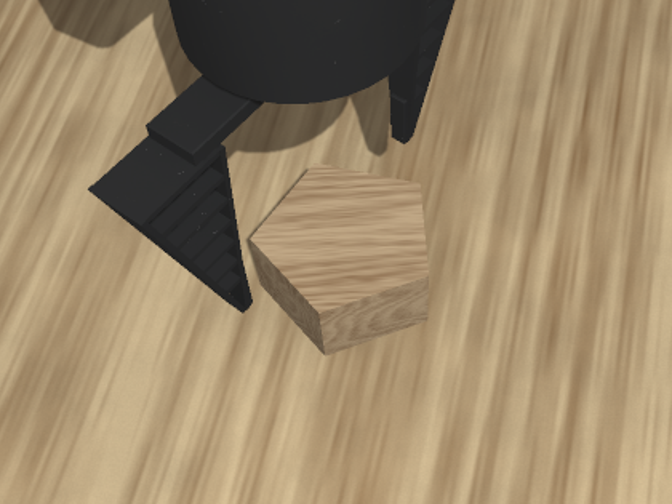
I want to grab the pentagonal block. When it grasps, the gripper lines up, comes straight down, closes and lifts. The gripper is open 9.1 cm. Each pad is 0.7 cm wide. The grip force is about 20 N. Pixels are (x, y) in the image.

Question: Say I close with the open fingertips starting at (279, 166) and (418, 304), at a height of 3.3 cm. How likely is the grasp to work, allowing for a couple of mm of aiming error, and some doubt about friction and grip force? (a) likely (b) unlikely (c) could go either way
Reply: c
